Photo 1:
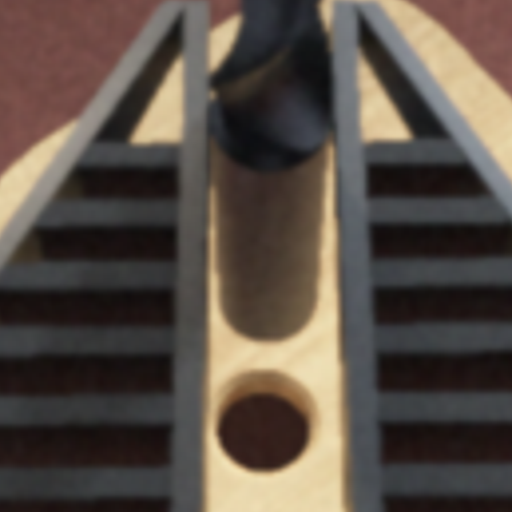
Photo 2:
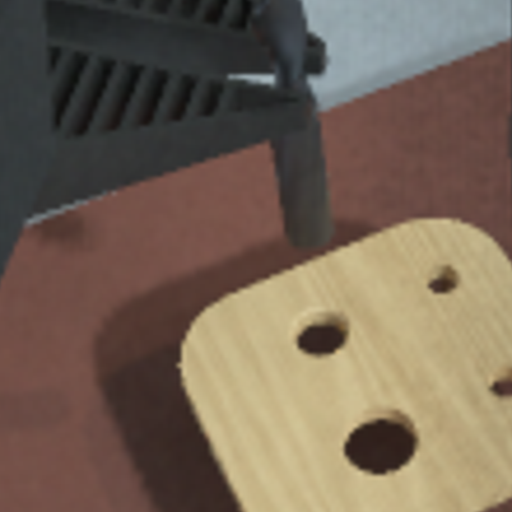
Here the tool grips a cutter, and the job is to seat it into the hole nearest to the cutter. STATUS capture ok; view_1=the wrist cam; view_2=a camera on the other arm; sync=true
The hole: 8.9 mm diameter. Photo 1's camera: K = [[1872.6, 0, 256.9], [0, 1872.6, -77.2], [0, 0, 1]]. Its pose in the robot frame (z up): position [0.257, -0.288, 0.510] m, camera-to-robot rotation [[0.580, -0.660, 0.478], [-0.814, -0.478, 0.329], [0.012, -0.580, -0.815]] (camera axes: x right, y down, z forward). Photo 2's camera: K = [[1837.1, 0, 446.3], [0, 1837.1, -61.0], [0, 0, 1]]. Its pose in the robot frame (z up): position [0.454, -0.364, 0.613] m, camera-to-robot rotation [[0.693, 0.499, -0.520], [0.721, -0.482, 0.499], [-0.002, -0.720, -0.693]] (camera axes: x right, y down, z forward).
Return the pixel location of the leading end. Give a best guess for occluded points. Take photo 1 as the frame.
[267, 298]

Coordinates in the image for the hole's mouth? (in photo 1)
[263, 423]

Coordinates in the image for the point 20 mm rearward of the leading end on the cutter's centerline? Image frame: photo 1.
[269, 189]

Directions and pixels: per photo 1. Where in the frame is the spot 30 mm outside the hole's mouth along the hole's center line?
[269, 282]

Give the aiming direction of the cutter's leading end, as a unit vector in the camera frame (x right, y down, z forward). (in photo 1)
[0.00, 0.54, 0.84]

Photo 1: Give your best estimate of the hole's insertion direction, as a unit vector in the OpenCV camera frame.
[-0.01, 0.58, 0.81]

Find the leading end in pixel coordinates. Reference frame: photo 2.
[309, 233]

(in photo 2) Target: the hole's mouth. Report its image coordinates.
[319, 331]

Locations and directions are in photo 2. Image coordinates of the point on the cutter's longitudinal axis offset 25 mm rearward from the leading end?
[294, 130]

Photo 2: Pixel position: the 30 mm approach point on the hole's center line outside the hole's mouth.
[310, 224]

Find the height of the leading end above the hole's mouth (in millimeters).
27.5 mm

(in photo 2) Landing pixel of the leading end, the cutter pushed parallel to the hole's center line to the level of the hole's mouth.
[318, 330]

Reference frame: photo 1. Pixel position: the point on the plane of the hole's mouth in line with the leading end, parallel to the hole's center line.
[262, 425]

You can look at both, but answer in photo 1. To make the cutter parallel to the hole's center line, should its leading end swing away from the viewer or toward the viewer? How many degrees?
toward, 2 degrees

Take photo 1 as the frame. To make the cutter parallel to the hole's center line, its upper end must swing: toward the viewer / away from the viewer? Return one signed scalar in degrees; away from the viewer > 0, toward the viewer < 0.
2

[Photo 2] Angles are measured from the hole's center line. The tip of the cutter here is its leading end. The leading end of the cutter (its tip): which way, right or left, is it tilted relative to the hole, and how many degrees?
Right, 2°

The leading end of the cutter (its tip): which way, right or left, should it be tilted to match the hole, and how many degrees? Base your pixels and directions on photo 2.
Left, 2°
